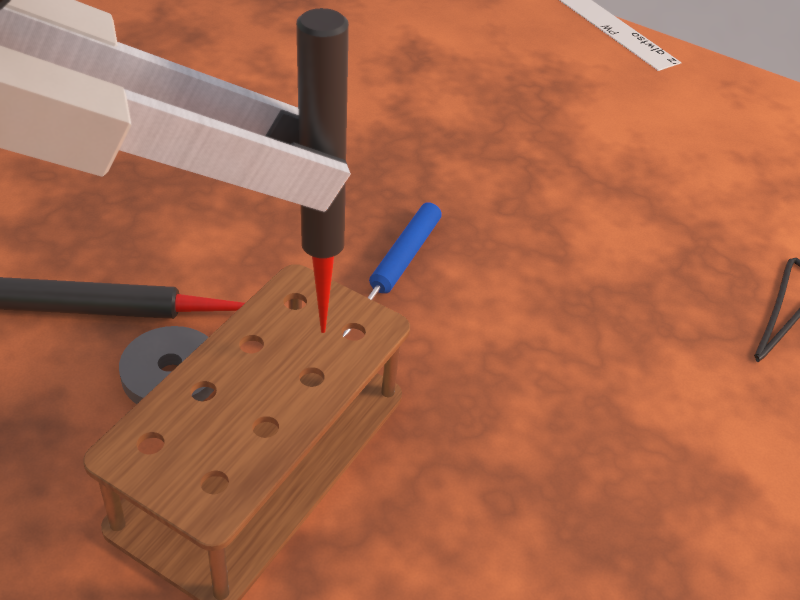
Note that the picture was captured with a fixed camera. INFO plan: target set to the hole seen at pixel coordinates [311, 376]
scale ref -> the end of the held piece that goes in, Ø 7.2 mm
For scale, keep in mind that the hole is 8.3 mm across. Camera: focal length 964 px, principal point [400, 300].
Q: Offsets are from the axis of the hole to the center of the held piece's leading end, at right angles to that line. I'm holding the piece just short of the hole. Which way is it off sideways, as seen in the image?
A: Right.
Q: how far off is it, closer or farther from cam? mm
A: farther, 8.1 mm
